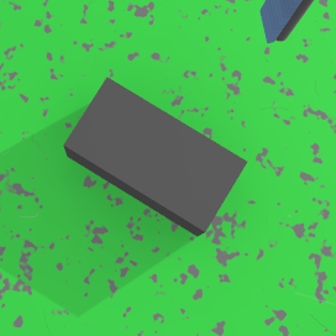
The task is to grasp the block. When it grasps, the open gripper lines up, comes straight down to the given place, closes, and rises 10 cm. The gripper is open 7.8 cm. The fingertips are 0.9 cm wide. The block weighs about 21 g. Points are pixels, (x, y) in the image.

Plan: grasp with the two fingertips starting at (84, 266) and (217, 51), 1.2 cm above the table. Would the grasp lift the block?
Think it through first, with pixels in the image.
Way in: clear.
The fingers overlap it by 0.8 cm from their tips.
Width at the pads: 2.4 cm
Once gripped, the pads press on it head-on.
Weight: about 21 g
Center of mass: (153, 159), 0.1 cm horizontally from the middle of where it's gripped
The pads can hold that.
Answer: Yes.
